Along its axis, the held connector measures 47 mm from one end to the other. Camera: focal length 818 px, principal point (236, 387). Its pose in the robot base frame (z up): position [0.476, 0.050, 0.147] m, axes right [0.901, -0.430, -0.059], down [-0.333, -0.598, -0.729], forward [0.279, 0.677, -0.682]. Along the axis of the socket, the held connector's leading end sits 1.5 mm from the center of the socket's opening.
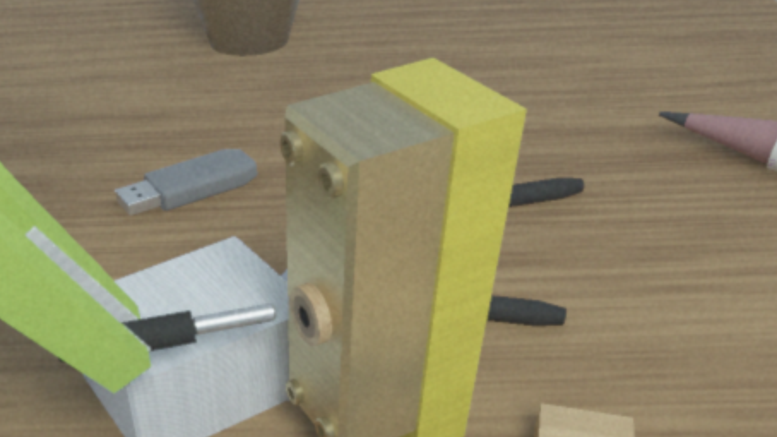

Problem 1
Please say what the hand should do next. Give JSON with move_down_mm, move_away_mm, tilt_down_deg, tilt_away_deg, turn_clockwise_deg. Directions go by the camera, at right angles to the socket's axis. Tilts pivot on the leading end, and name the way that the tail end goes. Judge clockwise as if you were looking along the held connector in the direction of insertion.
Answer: {"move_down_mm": 3.1, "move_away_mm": -11.3, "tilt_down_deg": 9, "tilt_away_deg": -10, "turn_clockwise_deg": 0}

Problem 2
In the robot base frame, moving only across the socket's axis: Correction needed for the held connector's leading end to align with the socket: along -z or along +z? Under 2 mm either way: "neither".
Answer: +z

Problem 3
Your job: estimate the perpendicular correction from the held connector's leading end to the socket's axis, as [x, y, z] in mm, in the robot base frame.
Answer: [0.0, -10.5, 5.1]

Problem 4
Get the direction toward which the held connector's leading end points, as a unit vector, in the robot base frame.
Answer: [0.97, -0.22, 0.00]

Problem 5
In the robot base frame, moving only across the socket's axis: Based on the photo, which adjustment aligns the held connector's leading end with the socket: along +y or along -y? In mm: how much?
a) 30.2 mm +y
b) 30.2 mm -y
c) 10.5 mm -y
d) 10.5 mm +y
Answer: c
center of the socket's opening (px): (304, 316)
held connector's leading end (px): (274, 311)
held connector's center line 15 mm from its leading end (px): (206, 323)
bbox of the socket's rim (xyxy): [298, 305, 309, 328]
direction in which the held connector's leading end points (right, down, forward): [0.97, -0.19, 0.12]
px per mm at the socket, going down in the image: 4.9
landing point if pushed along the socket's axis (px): (280, 309)
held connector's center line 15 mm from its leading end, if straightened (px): (211, 333)
